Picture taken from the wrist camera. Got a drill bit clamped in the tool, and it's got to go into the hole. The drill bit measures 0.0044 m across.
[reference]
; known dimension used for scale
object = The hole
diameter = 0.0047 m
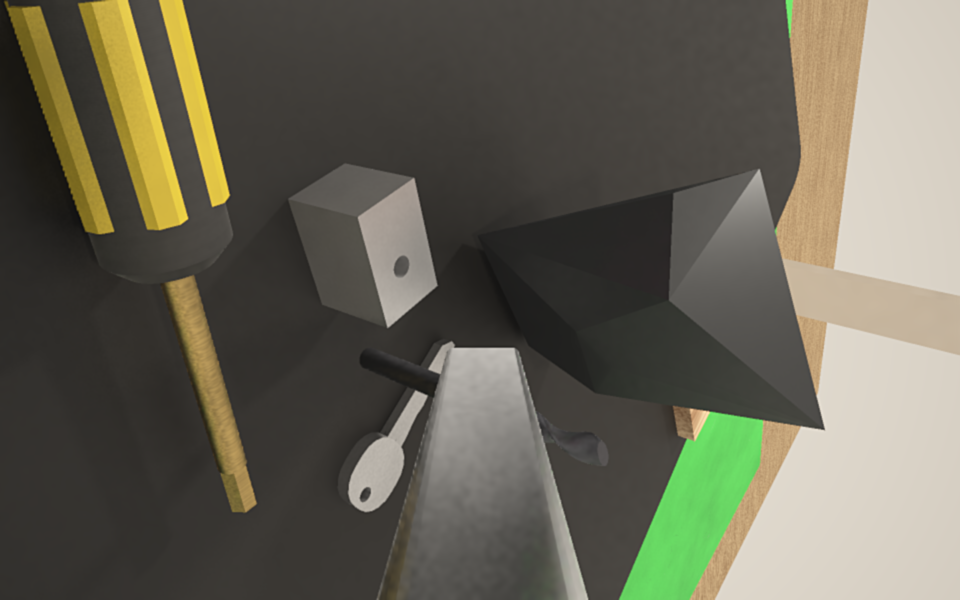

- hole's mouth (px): [401, 266]
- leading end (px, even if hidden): [367, 357]
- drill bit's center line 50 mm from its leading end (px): [549, 432]
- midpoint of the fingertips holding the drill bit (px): [482, 385]
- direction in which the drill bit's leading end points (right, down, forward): [-0.66, -0.17, 0.73]
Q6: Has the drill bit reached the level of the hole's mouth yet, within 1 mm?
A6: yes
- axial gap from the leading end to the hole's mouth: 0.6 mm
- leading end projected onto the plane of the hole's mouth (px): [365, 357]
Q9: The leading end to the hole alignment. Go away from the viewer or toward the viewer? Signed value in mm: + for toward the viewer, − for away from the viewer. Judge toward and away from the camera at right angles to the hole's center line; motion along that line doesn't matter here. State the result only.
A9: -1.4
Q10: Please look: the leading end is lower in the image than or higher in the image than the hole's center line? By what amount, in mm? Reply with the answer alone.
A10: lower, 19.4 mm
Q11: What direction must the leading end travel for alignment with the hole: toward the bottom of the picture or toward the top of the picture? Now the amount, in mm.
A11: up, 19.4 mm
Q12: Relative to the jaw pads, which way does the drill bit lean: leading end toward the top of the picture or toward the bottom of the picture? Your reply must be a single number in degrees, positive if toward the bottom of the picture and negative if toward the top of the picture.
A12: 5
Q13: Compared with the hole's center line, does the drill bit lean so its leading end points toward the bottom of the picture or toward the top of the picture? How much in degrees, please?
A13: down, 1°
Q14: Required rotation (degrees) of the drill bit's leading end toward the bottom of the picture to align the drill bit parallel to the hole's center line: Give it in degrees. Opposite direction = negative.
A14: -1
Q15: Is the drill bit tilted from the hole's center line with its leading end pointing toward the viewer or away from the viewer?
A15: away
